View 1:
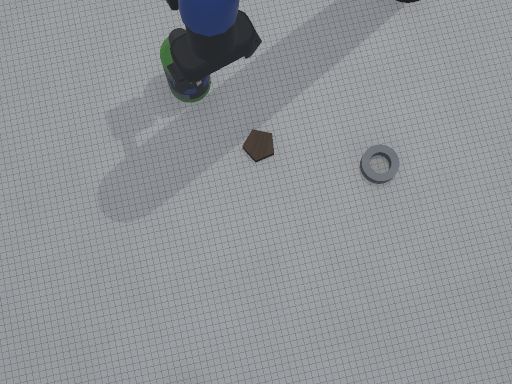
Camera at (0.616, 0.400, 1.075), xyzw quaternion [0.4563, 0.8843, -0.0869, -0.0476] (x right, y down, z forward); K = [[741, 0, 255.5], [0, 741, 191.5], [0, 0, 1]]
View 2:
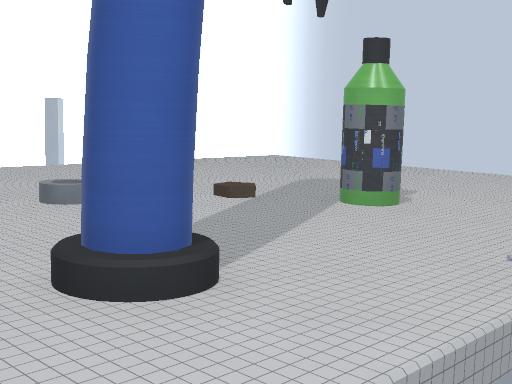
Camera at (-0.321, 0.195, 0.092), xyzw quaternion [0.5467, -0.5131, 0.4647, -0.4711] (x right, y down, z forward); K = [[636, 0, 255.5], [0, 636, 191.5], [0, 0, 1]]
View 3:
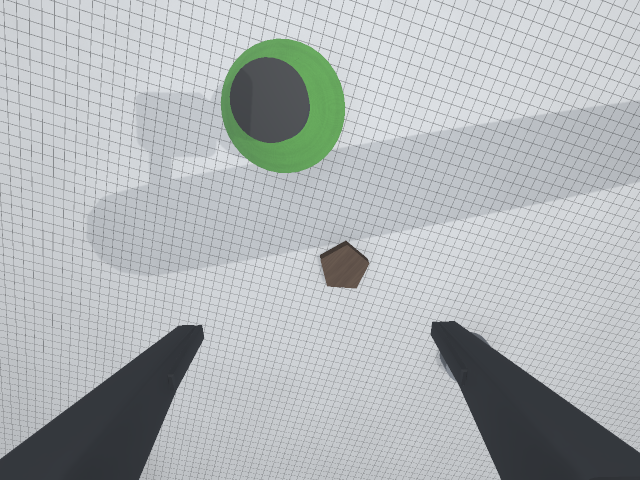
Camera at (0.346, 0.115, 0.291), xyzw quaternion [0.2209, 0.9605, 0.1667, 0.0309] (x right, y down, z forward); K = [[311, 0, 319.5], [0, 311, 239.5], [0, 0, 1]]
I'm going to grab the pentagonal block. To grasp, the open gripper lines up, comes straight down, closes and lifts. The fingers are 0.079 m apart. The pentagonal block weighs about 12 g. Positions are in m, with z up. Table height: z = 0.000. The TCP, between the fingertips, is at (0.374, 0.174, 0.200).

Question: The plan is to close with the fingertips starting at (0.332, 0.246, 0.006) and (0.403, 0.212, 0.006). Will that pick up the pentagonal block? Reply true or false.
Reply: false
